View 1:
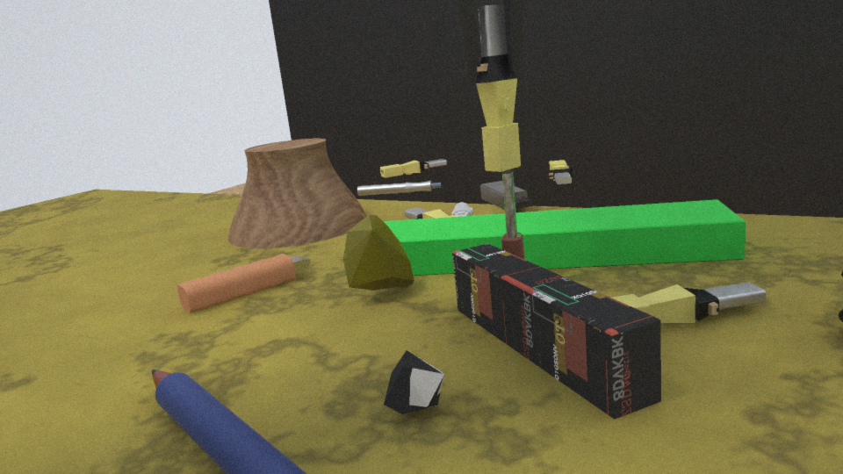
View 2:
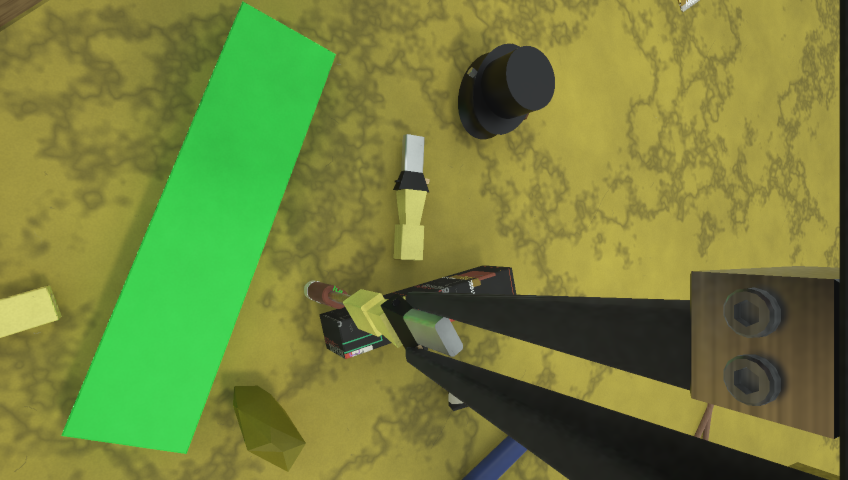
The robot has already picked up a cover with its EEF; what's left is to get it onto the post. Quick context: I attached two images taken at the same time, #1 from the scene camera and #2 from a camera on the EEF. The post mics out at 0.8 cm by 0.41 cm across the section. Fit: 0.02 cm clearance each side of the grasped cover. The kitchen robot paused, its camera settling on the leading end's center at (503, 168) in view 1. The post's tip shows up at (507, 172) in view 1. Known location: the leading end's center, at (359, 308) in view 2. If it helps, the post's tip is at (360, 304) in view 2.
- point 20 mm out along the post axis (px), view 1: (504, 125)
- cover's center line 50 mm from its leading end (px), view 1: (494, 48)
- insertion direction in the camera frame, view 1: [0.11, 0.96, 0.27]
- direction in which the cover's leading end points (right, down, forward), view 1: [0.11, 0.96, 0.27]
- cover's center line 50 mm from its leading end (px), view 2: (420, 327)
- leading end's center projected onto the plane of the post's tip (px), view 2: (358, 308)
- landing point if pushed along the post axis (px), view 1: (503, 172)
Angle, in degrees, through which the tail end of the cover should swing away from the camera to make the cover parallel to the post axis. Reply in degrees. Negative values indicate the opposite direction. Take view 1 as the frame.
0
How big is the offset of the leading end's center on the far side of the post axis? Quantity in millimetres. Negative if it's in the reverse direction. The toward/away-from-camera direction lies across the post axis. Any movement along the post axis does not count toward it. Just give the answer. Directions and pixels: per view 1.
0
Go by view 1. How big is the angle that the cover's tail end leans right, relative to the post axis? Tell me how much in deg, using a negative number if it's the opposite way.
0
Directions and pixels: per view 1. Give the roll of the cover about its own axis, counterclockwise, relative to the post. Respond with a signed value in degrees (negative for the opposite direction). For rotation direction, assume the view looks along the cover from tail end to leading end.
-31
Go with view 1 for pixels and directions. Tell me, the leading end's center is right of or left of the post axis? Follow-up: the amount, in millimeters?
left, 2 mm
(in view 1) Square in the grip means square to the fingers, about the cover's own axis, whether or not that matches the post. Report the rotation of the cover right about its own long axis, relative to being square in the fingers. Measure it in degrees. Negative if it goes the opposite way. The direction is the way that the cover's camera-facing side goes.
31
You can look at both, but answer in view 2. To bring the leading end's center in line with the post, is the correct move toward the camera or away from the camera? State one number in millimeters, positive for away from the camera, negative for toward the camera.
0
